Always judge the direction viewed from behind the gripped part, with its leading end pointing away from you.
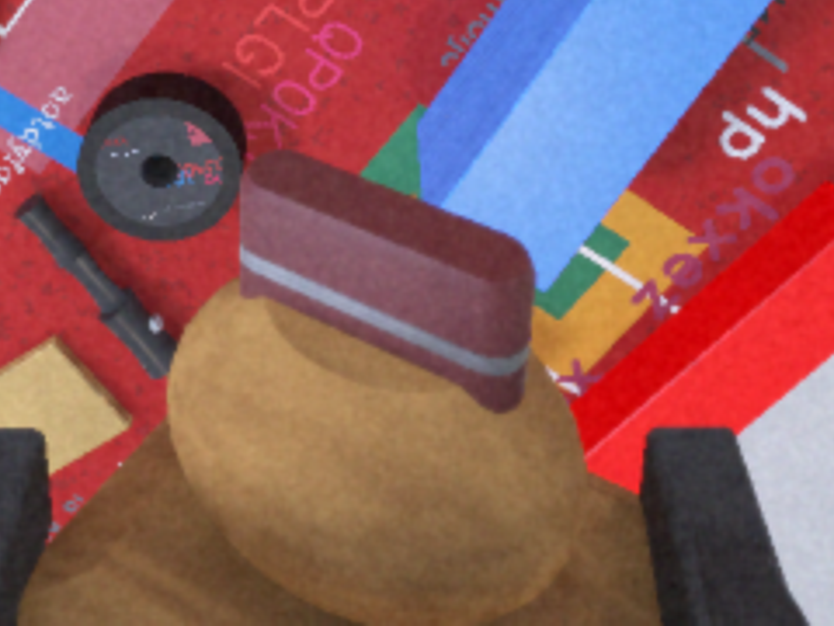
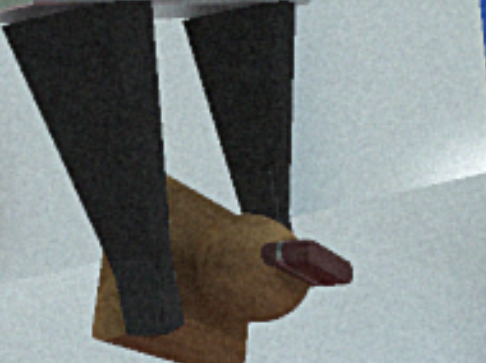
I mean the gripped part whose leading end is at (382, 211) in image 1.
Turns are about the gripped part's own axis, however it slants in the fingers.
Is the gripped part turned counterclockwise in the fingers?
Yes
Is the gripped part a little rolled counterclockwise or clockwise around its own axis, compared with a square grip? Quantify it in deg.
30° counterclockwise
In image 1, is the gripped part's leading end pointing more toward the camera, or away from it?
Toward
